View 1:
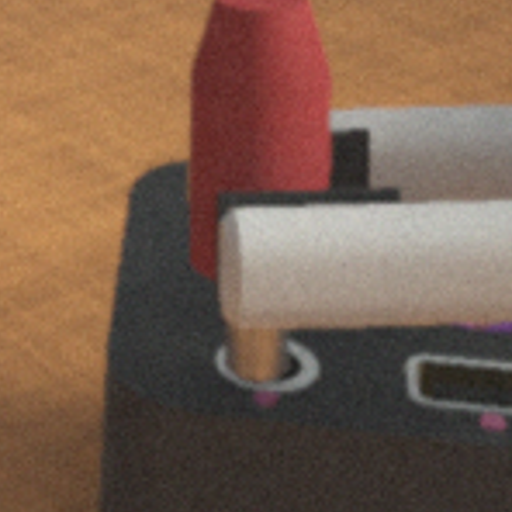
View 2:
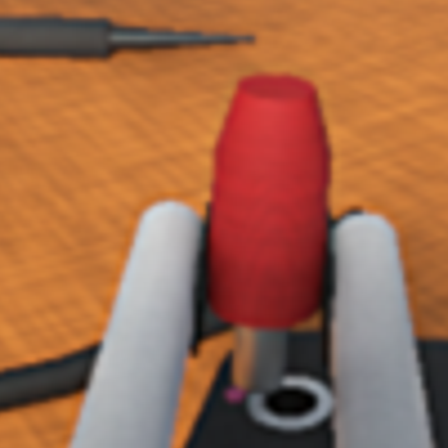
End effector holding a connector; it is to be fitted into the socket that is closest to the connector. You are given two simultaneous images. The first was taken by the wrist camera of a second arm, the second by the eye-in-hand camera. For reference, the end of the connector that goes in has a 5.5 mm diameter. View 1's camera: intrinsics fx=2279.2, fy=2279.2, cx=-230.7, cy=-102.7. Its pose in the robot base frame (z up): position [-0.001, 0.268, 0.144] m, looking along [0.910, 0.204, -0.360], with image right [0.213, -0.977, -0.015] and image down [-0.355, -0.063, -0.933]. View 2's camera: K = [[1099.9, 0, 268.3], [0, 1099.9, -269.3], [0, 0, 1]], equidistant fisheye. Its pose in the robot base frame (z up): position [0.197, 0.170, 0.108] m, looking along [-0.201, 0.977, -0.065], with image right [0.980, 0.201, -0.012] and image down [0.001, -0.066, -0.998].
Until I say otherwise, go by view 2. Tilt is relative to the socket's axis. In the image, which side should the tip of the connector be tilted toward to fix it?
Right

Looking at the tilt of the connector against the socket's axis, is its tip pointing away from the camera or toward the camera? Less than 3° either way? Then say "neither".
neither

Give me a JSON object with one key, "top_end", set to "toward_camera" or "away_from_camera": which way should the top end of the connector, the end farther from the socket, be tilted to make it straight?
{"top_end": "toward_camera"}

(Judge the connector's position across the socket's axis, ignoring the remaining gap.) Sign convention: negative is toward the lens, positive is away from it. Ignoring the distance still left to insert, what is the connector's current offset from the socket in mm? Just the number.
2

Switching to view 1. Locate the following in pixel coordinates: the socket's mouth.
(267, 363)

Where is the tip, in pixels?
(256, 372)

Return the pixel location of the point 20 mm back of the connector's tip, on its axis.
(259, 162)

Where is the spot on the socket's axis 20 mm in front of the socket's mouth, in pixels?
(282, 164)

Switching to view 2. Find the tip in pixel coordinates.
(258, 384)

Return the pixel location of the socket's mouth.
(290, 402)

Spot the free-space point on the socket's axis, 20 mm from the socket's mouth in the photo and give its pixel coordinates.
(289, 247)

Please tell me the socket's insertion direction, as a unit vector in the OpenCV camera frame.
[0.01, 1.00, 0.07]

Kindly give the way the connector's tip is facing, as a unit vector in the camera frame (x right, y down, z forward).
[-0.05, 1.00, 0.03]

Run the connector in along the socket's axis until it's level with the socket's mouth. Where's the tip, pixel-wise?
(258, 393)

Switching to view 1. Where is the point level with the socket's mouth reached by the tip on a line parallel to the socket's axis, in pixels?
(255, 385)

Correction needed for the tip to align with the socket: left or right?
right

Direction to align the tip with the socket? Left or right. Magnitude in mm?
1 mm right
